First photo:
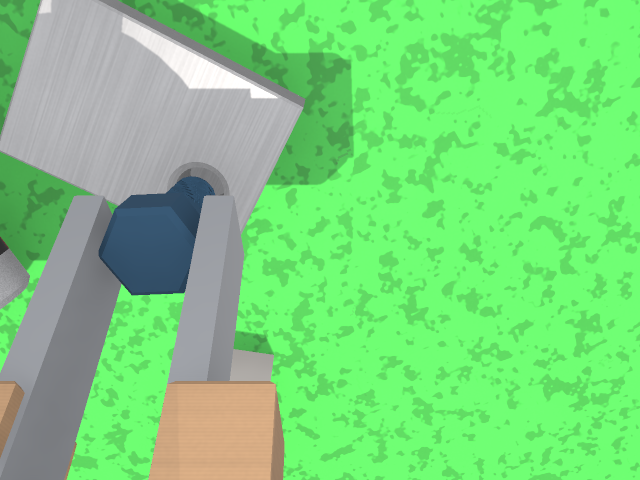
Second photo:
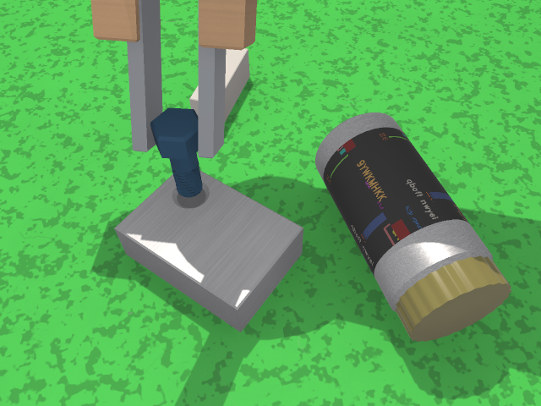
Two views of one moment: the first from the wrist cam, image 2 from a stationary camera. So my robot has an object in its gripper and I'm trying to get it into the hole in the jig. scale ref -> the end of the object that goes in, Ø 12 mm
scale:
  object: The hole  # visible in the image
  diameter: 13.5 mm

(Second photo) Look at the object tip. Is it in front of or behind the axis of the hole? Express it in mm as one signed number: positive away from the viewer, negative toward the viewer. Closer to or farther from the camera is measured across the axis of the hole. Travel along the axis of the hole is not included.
-0.1
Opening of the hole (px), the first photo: (198, 192)
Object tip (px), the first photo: (194, 196)
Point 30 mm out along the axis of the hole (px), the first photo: (169, 229)
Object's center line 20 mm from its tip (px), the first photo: (175, 221)
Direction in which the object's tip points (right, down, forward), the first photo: [0.00, -0.36, 0.93]
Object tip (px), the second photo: (190, 188)
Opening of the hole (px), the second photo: (190, 193)
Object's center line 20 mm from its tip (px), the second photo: (183, 157)
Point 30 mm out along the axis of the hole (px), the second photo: (180, 148)
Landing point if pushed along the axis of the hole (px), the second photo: (191, 193)
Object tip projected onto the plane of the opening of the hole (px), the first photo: (197, 192)
